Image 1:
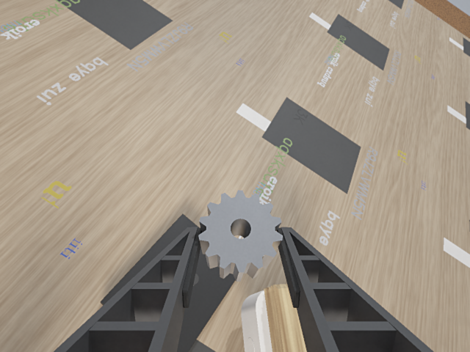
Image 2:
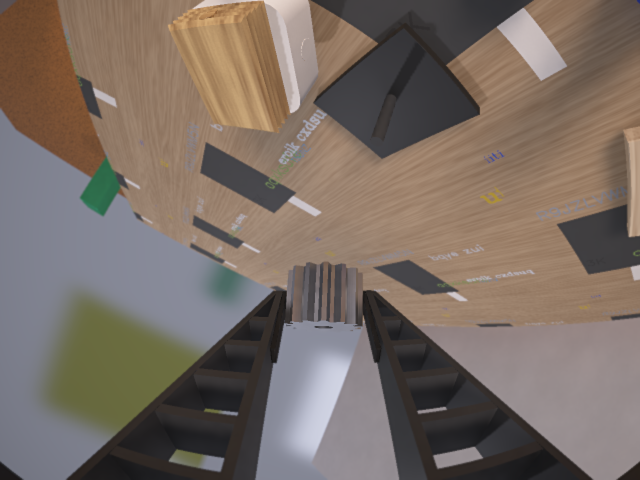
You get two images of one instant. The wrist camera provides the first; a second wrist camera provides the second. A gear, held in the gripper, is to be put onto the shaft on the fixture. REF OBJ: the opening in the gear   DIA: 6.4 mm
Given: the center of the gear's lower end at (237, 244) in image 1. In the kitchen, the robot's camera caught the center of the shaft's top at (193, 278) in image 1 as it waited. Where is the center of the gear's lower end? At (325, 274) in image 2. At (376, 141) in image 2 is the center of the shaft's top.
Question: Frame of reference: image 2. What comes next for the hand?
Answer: Swing the gear's rear end 17.3 deg left and 4.2 deg farther from the camera, pivoting on its leading end. Shift the gear 1.2 mm right. Then guide it straight on.
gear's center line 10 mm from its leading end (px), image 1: (239, 236)
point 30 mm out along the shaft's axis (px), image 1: (208, 266)
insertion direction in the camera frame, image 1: [-0.34, 0.47, 0.81]
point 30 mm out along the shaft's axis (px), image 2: (358, 194)
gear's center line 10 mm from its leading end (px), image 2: (324, 302)
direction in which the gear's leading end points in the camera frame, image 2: [0.04, -0.90, 0.43]
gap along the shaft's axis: 65.5 mm
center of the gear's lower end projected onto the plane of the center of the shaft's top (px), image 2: (374, 140)
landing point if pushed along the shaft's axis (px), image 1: (195, 278)
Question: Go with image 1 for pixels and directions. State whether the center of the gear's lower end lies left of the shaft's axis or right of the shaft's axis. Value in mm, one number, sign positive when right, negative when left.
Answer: 1.2
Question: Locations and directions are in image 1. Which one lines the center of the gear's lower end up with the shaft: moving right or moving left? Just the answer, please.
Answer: left
